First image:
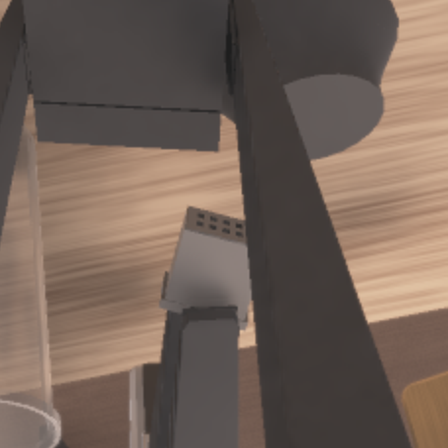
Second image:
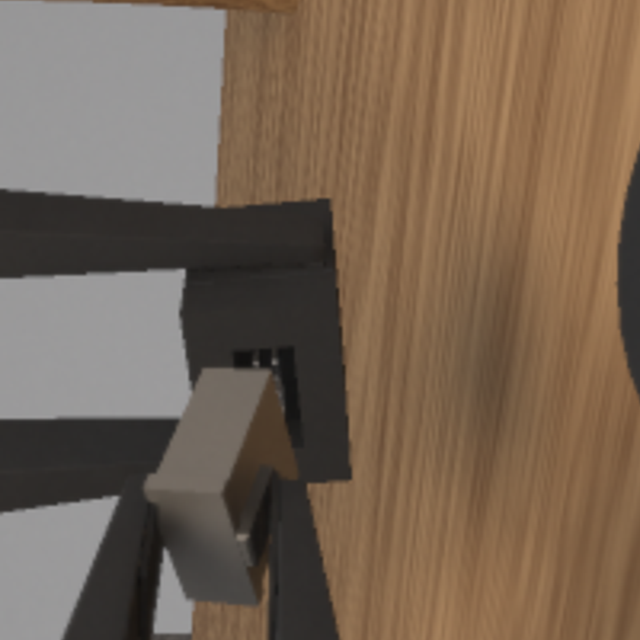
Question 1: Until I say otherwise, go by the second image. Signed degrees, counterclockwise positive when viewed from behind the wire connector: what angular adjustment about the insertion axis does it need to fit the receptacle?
-4.2
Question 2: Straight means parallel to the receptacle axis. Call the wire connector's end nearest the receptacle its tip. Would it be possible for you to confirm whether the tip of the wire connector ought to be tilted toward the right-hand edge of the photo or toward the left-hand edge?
It ought to be tilted toward the left-hand edge.
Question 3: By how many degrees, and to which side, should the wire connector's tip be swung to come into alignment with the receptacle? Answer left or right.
13.8 degrees, left
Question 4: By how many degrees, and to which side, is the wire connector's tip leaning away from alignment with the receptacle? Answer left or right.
13.8 degrees, right
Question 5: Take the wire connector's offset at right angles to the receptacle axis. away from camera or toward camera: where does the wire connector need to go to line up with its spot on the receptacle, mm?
away from camera, 16.9 mm
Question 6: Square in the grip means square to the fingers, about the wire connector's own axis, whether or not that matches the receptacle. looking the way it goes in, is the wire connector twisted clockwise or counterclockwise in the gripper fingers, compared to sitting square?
counterclockwise
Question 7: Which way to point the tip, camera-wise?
Away from the camera.
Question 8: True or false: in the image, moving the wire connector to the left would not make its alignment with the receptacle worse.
False
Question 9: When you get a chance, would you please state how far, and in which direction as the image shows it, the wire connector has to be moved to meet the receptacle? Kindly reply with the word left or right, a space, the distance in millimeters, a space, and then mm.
right 1.8 mm
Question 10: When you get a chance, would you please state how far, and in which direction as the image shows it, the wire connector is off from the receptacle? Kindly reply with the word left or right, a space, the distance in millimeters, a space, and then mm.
left 1.8 mm
